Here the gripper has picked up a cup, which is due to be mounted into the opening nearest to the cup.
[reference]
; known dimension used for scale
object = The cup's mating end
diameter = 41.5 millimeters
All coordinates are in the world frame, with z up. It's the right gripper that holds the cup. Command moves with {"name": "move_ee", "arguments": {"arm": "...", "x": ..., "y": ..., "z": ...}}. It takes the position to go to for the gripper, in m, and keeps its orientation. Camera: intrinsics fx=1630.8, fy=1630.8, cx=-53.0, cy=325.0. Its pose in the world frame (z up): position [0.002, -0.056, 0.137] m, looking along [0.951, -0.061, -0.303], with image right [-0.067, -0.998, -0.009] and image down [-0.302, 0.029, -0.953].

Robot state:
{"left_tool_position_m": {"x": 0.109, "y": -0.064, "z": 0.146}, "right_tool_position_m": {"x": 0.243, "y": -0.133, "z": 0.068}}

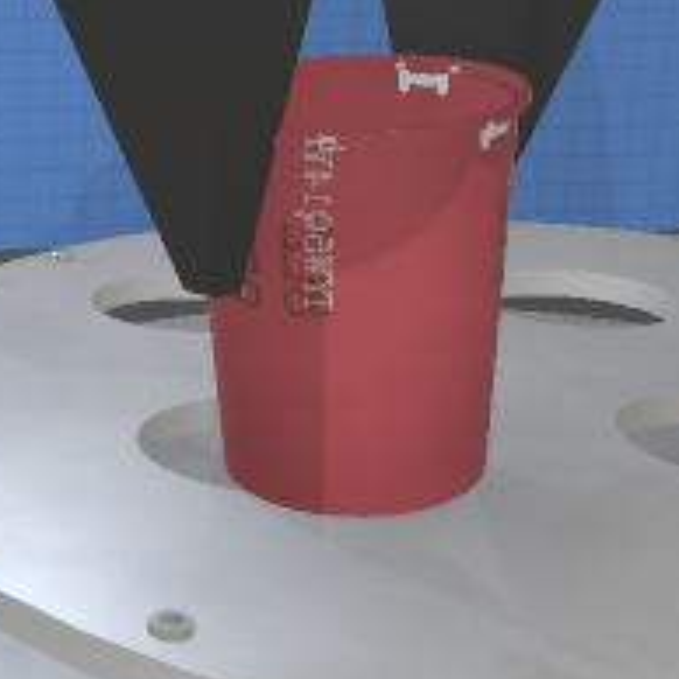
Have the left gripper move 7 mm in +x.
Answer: {"name": "move_ee", "arguments": {"arm": "left", "x": 0.116, "y": -0.064, "z": 0.146}}
